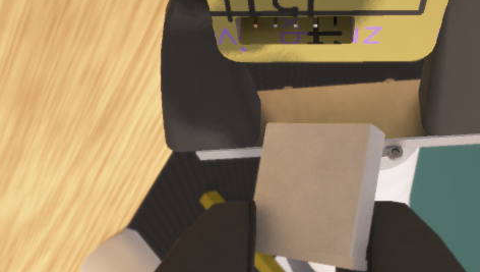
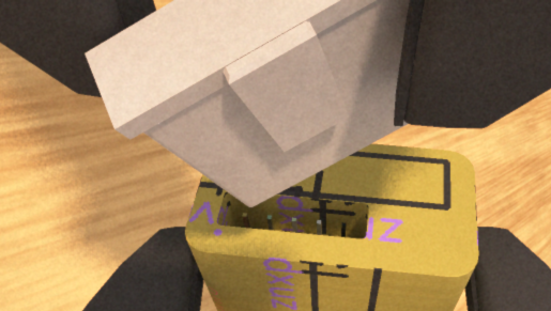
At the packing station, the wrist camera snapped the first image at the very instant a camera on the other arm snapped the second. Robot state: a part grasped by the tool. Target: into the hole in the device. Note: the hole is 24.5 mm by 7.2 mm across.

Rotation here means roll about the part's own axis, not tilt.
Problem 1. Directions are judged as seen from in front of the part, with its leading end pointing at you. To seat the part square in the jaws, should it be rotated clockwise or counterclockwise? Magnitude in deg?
Counterclockwise, 32°
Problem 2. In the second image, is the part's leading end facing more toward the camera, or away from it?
Away
